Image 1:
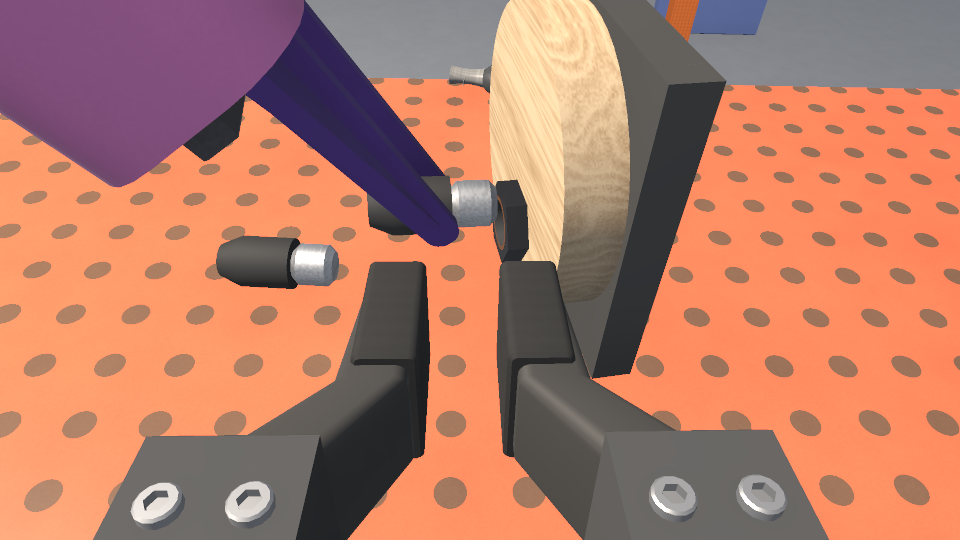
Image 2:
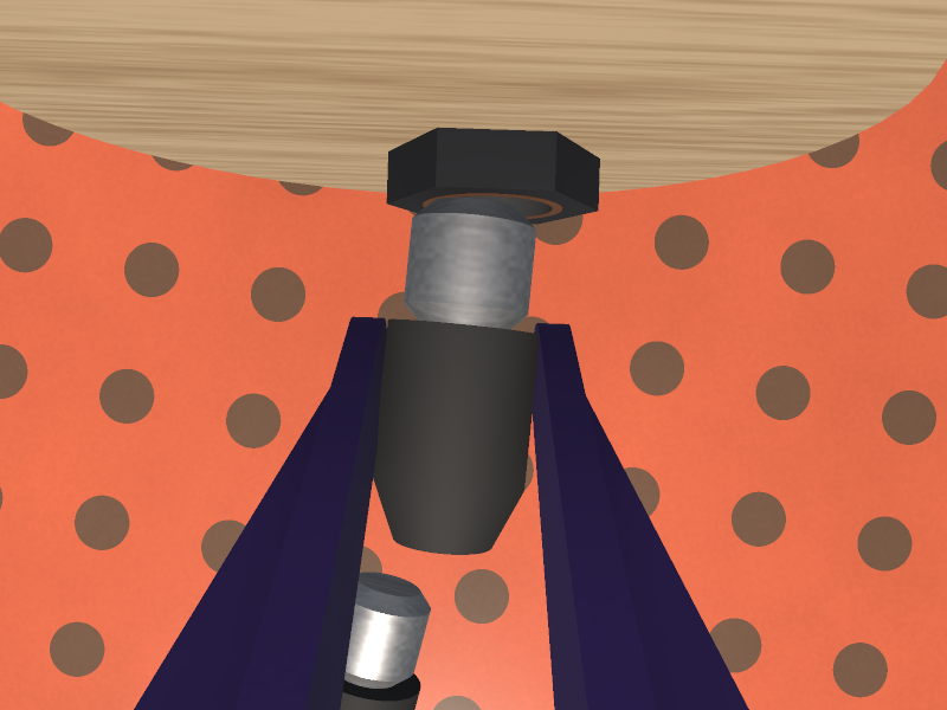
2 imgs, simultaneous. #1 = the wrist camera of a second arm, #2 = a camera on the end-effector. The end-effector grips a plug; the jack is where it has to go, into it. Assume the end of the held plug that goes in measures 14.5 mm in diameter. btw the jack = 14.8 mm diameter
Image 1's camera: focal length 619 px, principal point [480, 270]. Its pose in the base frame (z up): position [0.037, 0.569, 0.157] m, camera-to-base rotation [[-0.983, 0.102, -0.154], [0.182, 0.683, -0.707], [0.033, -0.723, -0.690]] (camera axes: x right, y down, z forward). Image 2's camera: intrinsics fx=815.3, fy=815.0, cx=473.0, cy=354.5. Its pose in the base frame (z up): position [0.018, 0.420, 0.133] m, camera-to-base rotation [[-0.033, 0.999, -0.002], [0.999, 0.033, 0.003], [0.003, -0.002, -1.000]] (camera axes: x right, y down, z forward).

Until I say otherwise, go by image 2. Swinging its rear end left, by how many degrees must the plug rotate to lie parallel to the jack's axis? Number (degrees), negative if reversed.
-3.8

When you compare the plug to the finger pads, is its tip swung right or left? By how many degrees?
Right, 3.8 degrees

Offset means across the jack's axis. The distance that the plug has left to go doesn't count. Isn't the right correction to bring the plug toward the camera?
No

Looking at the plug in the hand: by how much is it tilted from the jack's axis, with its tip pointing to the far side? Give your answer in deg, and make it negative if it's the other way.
0.3
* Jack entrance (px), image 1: [499, 222]
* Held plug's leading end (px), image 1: [495, 202]
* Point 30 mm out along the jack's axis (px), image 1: [404, 231]
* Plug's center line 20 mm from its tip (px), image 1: [430, 205]
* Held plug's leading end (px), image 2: [476, 207]
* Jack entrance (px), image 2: [492, 207]
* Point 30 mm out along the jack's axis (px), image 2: [484, 450]
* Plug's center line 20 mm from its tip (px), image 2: [458, 379]
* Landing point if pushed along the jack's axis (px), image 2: [476, 196]
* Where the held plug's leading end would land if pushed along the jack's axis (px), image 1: [499, 202]

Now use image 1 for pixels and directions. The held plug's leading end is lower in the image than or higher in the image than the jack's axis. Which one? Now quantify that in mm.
Higher, 6.4 mm

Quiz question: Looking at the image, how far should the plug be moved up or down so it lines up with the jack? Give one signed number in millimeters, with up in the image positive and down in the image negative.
-6.4 mm
